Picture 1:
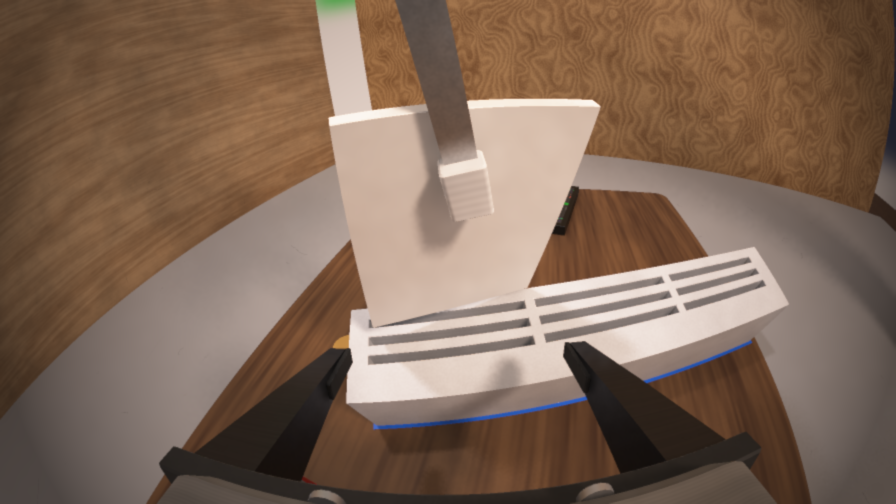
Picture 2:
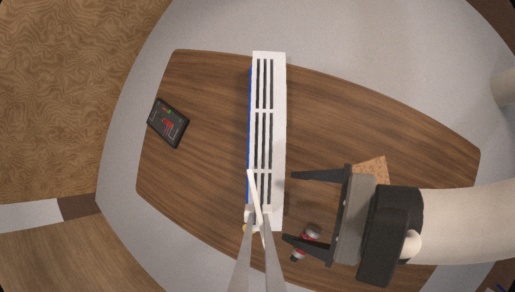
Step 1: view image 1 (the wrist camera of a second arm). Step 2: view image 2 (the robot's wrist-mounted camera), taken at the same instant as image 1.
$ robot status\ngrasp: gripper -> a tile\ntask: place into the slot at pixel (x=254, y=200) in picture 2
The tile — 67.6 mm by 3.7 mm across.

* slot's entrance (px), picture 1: [446, 315]
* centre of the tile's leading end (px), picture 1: [453, 304]
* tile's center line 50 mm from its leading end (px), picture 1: [467, 216]
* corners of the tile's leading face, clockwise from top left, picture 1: [371, 319], [523, 281], [527, 288], [373, 327]
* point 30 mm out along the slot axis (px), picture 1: [439, 272]
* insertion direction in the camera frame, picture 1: [0.08, 0.64, 0.76]
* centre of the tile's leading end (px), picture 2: [254, 199]
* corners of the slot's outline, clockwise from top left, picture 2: [253, 172], [257, 172], [255, 225], [252, 225]
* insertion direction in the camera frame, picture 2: [-0.01, 0.02, 1.00]
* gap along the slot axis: 7 mm
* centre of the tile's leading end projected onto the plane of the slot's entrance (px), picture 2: [254, 197]
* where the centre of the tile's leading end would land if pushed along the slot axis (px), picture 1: [454, 312]

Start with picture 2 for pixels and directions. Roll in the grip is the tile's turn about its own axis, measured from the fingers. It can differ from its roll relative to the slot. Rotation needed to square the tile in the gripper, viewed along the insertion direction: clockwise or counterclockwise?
Clockwise

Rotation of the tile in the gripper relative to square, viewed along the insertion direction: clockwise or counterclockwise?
Counterclockwise

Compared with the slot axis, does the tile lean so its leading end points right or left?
left

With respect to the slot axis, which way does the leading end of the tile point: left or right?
left

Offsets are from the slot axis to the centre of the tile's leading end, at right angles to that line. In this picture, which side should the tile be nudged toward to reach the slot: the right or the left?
It should be nudged toward the right.

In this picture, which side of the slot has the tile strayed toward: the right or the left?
It has strayed toward the left.

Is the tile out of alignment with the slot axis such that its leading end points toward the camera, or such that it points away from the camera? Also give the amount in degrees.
away, 8.7°

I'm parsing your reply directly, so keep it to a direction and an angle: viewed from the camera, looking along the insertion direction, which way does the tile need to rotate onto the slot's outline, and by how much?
clockwise 13.2°

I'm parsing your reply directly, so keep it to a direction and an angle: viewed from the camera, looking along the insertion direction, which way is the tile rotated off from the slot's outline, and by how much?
counterclockwise 13.2°

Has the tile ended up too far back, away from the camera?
No

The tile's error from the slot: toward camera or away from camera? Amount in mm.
Toward camera, 3 mm.
